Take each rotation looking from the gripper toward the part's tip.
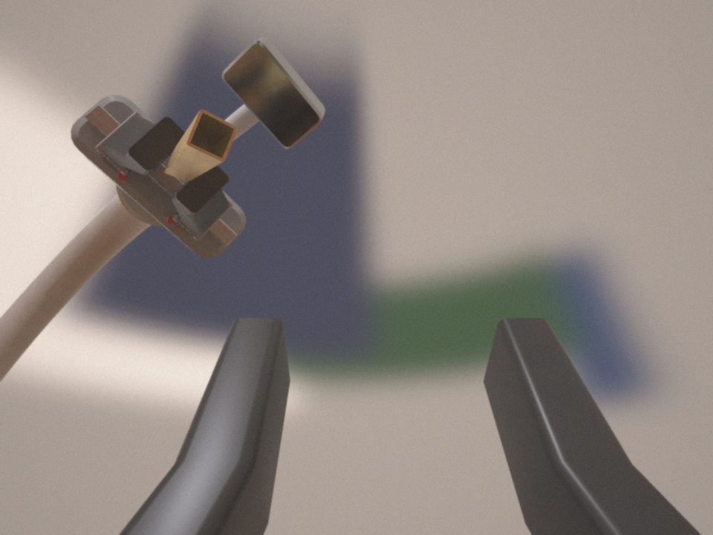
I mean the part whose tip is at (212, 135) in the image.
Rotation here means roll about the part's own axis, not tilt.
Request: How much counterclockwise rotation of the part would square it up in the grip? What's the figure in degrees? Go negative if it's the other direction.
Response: 22
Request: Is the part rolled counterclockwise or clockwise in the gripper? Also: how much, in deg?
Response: Clockwise, 22°
